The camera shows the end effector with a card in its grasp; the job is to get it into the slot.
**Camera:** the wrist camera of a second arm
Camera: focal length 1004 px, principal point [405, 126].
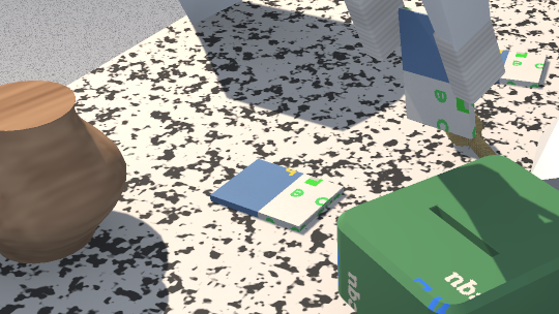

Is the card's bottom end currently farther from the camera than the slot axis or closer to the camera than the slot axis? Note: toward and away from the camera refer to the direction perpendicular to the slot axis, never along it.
farther

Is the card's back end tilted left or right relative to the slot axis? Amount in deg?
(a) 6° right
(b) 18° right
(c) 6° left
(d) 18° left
c

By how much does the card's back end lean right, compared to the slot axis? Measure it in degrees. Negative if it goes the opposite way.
-6

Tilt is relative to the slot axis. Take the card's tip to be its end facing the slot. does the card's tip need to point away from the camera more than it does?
yes

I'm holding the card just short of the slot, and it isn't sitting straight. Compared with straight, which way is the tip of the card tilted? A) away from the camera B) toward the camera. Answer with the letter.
B

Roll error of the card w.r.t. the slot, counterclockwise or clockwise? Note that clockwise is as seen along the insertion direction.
counterclockwise

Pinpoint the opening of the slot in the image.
[463, 229]

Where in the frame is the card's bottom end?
[440, 127]

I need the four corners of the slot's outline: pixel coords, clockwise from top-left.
[429, 208], [437, 205], [499, 252], [491, 256]

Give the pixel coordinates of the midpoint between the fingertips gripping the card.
[433, 62]

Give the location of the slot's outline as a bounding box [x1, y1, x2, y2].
[429, 205, 499, 256]

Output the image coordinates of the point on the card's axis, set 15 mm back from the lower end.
[437, 75]

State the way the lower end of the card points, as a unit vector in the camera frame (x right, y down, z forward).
[0.08, 0.92, 0.39]

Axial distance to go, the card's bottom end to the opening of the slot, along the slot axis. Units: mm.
10.7 mm

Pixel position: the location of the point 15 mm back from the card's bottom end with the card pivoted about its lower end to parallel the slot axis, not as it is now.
[442, 78]

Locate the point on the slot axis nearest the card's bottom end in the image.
[465, 194]
